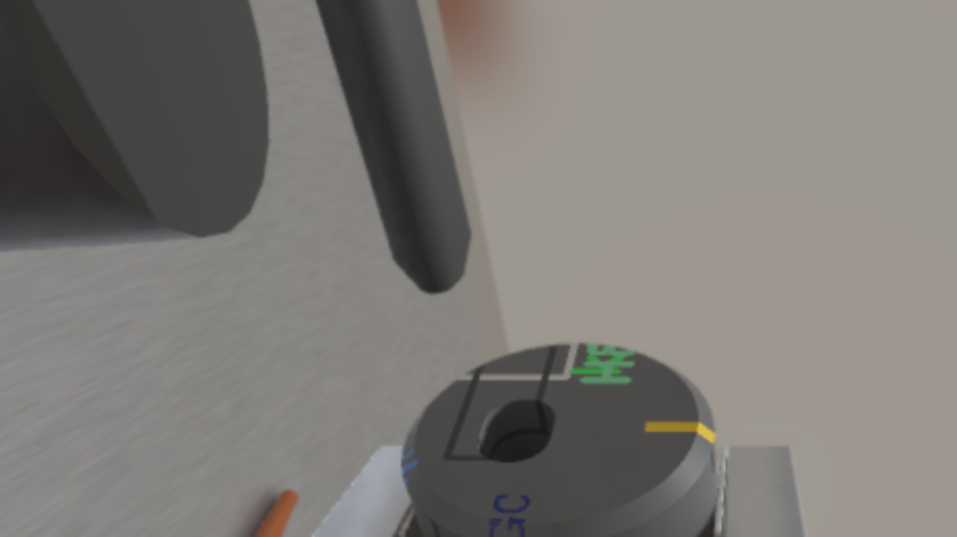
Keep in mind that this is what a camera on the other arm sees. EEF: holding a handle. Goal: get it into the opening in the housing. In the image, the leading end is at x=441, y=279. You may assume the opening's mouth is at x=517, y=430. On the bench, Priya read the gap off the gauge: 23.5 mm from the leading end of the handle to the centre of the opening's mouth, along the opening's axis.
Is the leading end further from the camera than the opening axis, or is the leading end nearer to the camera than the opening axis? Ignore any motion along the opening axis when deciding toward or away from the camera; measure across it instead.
nearer

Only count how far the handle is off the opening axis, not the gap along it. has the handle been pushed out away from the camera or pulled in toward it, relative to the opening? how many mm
pulled in toward the camera, 2.4 mm

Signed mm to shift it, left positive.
-4.0 mm

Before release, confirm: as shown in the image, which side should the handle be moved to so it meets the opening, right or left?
Right

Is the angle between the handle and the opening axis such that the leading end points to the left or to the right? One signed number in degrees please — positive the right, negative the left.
0

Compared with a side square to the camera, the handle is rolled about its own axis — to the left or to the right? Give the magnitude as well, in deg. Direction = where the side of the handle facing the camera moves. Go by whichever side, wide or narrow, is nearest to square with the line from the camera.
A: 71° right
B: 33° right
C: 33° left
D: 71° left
C

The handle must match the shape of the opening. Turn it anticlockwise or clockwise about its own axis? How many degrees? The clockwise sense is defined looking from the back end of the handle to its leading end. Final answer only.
12° anticlockwise

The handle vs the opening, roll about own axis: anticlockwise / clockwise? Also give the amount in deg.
12° clockwise

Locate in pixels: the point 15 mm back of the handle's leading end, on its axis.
x=405, y=139

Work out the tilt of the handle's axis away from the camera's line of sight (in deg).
61

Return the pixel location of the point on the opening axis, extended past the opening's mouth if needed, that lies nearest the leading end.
x=477, y=261

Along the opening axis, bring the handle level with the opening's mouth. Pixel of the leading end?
x=486, y=449
